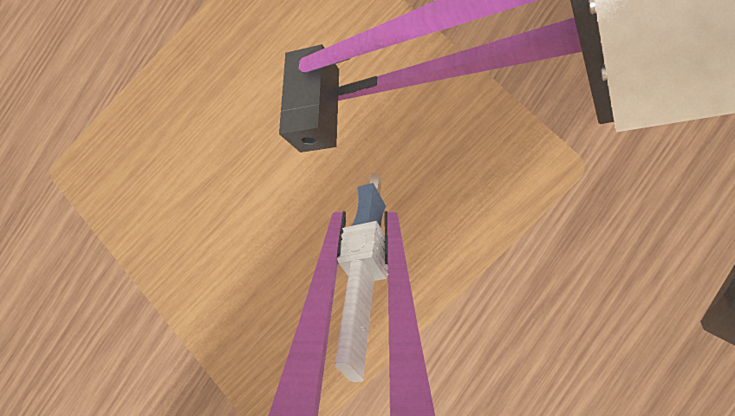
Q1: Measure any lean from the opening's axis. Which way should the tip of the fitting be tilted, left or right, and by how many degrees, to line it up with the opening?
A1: Left, 7 degrees
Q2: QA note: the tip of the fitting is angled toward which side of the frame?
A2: Right
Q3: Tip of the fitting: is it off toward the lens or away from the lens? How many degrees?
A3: Away from the lens, 25°
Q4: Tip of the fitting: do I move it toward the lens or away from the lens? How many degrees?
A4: Toward the lens, 25°
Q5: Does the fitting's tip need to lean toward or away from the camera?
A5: It needs to lean toward the camera.
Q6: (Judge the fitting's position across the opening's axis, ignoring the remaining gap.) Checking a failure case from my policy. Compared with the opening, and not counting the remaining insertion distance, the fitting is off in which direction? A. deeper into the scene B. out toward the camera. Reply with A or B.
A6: B
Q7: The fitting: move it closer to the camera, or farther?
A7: Farther
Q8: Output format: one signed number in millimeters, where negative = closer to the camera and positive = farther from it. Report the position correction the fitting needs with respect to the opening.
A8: 19.7
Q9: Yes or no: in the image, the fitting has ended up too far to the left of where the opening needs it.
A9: No
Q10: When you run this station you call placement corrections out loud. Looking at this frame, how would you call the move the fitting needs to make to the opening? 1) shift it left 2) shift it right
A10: 1
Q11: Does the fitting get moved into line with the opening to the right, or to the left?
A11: left
